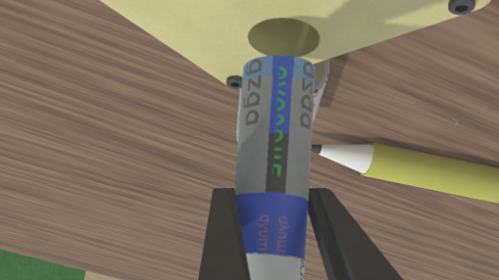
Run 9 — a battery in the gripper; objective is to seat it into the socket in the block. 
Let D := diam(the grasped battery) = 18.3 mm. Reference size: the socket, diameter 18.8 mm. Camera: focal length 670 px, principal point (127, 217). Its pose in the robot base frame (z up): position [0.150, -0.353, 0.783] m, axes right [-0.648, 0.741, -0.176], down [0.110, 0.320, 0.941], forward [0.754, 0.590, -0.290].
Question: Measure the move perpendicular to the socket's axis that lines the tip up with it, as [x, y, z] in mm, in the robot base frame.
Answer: [-0.1, 0.2, 0.0]
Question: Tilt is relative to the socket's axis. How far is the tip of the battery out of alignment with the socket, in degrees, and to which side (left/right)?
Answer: 3 degrees, left
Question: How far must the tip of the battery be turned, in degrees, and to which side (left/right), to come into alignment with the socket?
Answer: 3 degrees, right
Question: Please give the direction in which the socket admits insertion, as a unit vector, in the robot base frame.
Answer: [0.00, 0.00, -1.00]
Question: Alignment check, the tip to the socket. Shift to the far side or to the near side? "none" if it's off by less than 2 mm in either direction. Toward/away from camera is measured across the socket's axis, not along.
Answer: none
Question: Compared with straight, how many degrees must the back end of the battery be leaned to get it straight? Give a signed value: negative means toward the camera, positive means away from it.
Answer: -10°
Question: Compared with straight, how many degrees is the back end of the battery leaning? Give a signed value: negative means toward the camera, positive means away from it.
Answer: +10°
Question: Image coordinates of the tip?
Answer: (279, 67)
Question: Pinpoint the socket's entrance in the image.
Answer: (283, 39)
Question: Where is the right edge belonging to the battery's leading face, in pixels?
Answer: (315, 68)
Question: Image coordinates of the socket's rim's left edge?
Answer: (247, 36)
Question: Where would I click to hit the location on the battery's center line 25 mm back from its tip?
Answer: (273, 161)
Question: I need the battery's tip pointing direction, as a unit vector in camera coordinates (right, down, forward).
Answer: [0.09, -0.99, 0.13]
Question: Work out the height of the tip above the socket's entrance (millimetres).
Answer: 8.6
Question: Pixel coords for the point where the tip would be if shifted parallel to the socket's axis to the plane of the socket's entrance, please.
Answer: (282, 38)
